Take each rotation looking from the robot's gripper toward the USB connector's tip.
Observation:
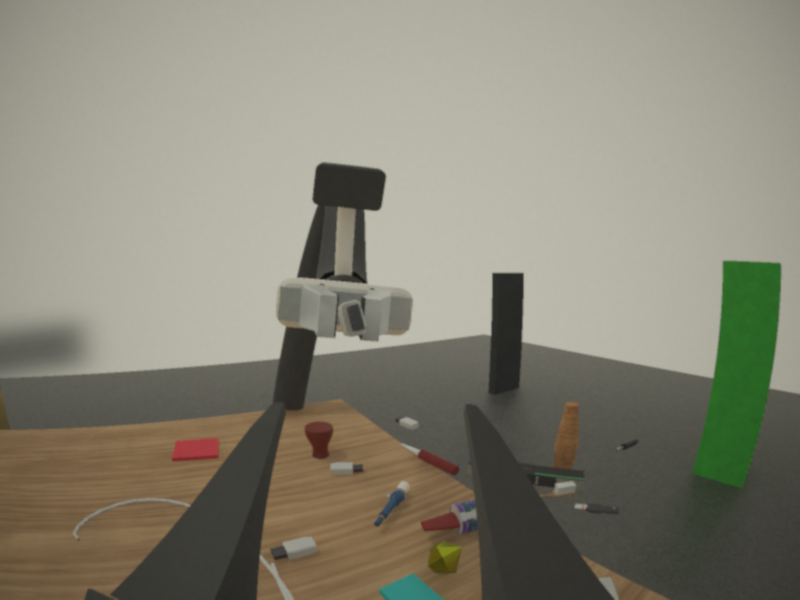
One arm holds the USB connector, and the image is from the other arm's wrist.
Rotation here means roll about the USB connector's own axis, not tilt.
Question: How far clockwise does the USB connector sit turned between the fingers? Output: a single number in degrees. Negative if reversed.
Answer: 19
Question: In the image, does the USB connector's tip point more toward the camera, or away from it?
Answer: toward
